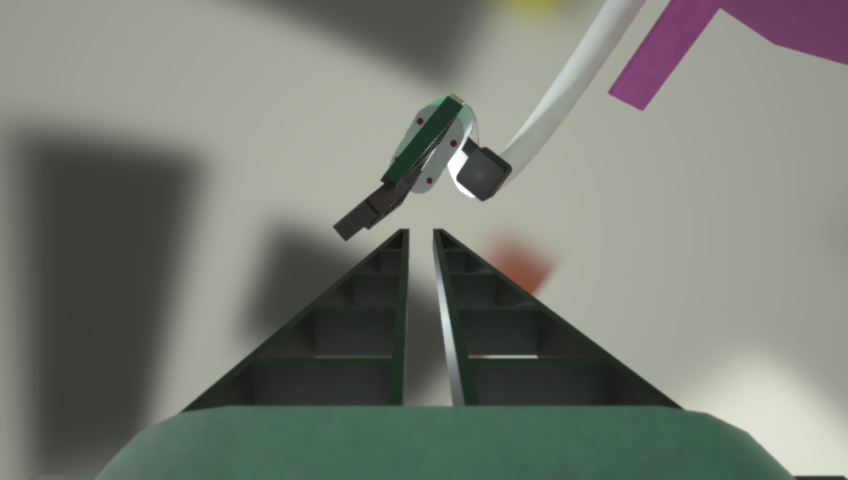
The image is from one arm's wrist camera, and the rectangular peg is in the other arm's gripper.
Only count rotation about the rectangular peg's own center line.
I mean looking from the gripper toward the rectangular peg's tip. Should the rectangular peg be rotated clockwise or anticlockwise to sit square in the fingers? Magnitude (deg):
Clockwise, 18 degrees

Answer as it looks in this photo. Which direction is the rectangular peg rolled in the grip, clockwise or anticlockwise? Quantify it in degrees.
Clockwise, 18 degrees

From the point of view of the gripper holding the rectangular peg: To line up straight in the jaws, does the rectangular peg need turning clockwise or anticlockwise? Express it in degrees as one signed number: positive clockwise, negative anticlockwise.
18
